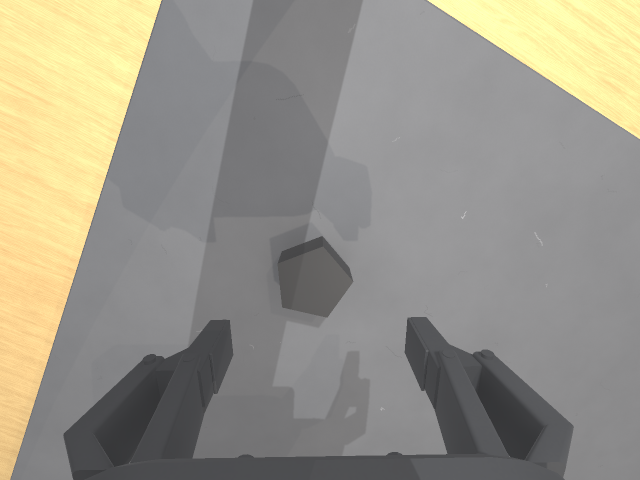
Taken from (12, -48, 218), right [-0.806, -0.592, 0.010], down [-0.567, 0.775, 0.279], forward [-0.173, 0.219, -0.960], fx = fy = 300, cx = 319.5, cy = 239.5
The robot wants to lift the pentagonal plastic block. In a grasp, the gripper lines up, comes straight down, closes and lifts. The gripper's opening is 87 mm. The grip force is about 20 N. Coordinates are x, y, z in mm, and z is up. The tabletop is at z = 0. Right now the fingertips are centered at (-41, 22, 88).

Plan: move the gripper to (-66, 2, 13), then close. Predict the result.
A finger hits the pentagonal plastic block on the way in.

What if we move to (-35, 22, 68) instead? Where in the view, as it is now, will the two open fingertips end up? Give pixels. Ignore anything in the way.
(231, 311) and (387, 309)

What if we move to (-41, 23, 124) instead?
(205, 394) and (431, 390)
